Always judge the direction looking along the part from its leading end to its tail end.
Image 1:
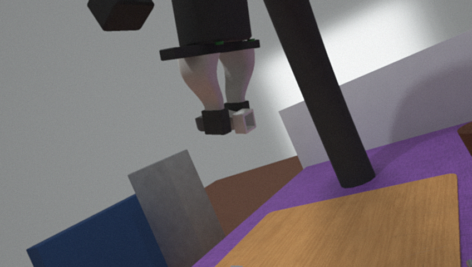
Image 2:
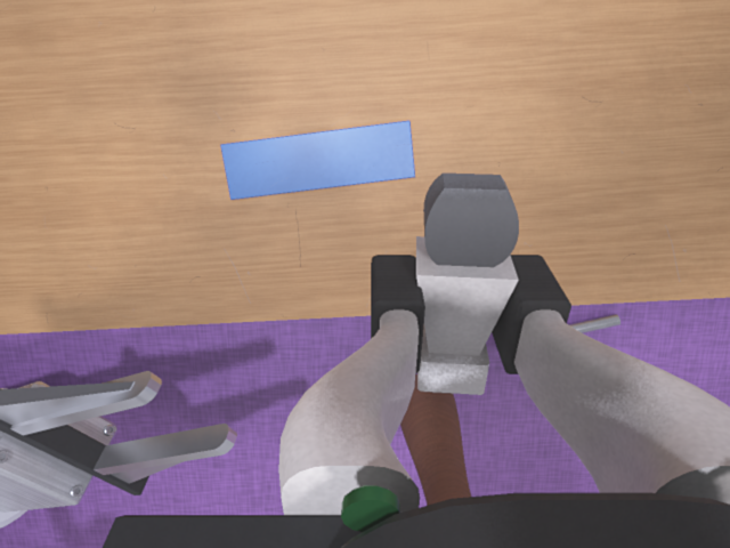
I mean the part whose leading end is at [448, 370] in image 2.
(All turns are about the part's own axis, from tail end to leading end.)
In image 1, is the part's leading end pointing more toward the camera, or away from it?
toward
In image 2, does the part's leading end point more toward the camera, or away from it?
away
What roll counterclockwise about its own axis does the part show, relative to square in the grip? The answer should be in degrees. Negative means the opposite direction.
5
